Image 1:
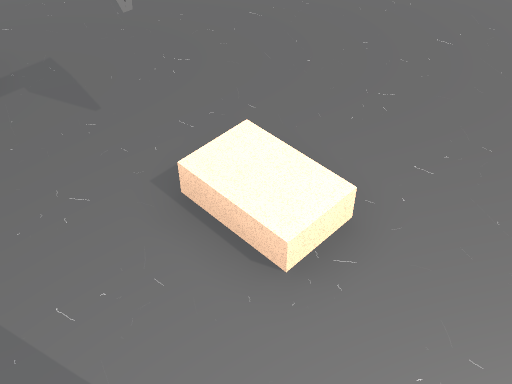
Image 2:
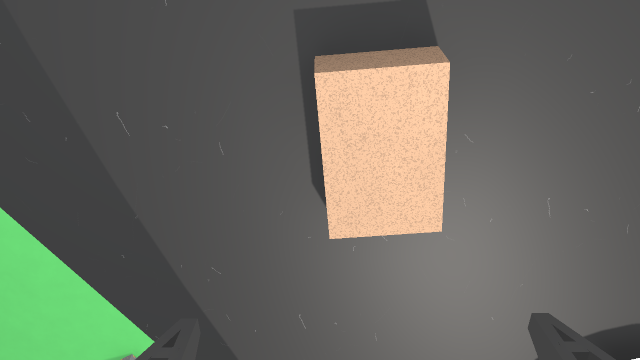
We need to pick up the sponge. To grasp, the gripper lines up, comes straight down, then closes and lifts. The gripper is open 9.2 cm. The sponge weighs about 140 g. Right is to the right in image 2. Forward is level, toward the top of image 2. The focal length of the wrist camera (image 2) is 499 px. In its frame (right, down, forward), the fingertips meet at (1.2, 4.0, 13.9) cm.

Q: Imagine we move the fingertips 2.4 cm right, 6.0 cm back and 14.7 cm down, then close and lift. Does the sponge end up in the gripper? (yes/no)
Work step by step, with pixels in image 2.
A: Open fingertips: (303, 210) and (458, 207)
Their height above the table: 1.2 cm
Way in: clear.
The fingers overlap it by 1.5 cm from their tips.
Width at the pads: 6.4 cm
Once gripped, the pads press on it head-on.
Weight: about 140 g
Center of mass: (381, 147), 4.2 cm horizontally from the middle of where it's gripped
The pads can hold that.
Answer: yes

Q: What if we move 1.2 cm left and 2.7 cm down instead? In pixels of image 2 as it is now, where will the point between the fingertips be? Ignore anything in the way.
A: (320, 261)

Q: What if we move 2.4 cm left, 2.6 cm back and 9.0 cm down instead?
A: (294, 216)

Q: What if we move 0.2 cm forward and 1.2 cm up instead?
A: (367, 352)

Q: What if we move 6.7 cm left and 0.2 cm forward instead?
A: (121, 317)

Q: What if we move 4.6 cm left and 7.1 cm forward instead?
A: (155, 74)

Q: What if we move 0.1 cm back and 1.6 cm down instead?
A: (360, 286)
